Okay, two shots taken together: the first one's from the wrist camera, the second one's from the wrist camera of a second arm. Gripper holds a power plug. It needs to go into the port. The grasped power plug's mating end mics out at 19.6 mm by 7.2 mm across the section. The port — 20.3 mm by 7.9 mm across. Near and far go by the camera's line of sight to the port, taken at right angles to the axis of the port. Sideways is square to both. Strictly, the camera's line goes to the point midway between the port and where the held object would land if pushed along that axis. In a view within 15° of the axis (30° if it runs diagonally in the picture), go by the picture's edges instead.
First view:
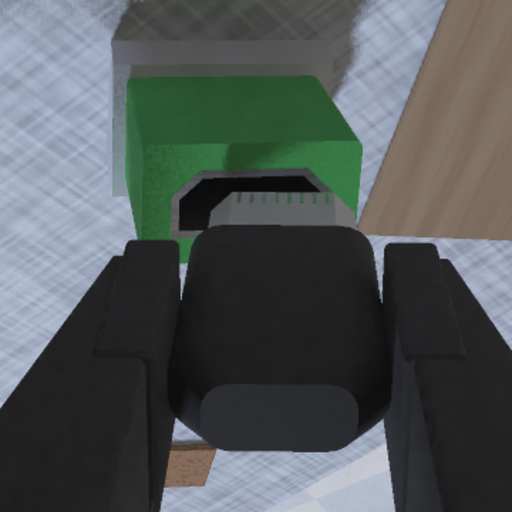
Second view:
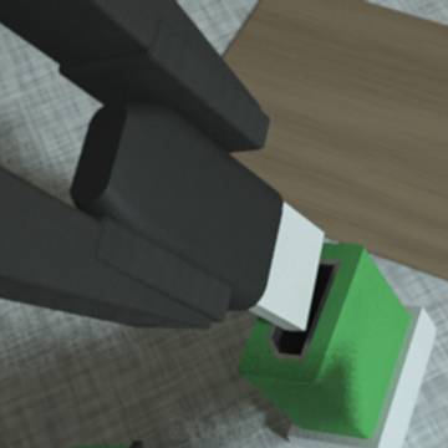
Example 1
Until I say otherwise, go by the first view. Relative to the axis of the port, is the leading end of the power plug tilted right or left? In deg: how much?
10° right
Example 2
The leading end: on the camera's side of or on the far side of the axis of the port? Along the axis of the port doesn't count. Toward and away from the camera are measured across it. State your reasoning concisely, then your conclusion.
The first view: leading end at x=282, y=216, port at x=252, y=202
The second view: leading end at x=299, y=281, port at x=301, y=307
Let g be the gap along the axis, d the offset away from the first view's camera, and s the offset to the right in the first view
s ≈ 3.1 mm
In the first view it looks 3.3 mm out along the axis: 0.46 g + 0.89 d - 0.02 s = 3.3
In the second view it looks 3.9 mm out along the axis: 0.68 g - 0.37 d + 0.64 s = 3.9
Solving: g = 3.8 mm, d = 1.8 mm
Answer: Far side
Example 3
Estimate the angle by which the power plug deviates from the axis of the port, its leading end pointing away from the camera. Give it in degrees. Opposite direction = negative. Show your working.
Leading end at x=282, y=216
50 mm back along its center line: x=279, y=416
If it were straight, that would be at x=383, y=437
The difference has a component of 54.1 px towards the camera
At about 8.17 px/mm, that's 54.1 / 8.17 = 6.6 mm
Its tail end leans asin(6.6 / 50) = 8° that way, so its leading end points away from the camera
Answer: 8
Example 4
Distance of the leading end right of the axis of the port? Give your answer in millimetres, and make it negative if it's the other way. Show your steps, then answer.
Leading end at x=282, y=216, port at x=252, y=202
Gap along the axis ≈ 3.8 mm
Pushed straight in, it lands at x=277, y=204
Its miss has a component of 22.5 px right
Scale that way ≈ 7.21 px/mm
Offset = 22.5 / 7.21 = 3.1 mm
Answer: 3.1
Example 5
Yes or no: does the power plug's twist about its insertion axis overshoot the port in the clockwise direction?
No
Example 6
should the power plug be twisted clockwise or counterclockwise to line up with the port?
clockwise
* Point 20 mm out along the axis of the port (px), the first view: x=280, y=272
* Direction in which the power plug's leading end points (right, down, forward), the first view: [-0.02, -0.32, 0.95]
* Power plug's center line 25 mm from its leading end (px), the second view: x=216, y=227
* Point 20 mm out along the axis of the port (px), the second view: x=249, y=248
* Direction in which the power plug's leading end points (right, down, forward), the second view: [0.45, 0.30, 0.84]
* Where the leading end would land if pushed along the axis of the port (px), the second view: x=308, y=292
